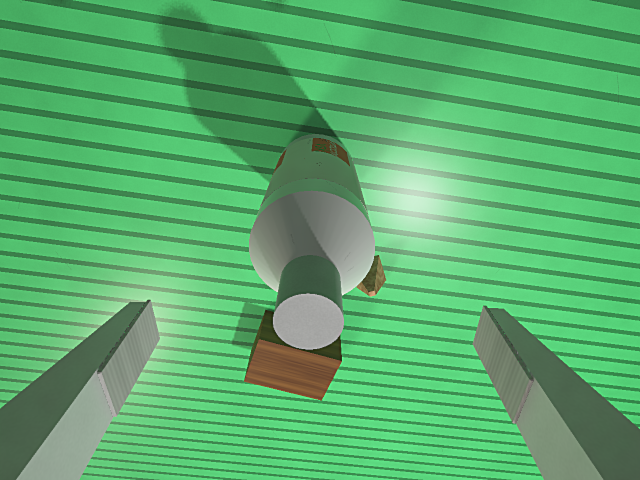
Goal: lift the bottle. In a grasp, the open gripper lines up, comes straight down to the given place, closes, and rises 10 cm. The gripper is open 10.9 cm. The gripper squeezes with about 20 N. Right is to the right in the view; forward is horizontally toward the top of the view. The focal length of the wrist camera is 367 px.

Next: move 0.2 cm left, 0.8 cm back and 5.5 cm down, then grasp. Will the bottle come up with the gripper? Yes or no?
Yes

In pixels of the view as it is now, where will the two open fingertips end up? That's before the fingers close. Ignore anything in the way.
(201, 258) and (426, 262)

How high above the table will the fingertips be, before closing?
15.4 cm

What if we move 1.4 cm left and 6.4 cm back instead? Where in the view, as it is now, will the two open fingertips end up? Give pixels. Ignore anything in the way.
(153, 439) and (412, 443)

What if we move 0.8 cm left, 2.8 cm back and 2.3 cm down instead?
(172, 335) and (425, 340)
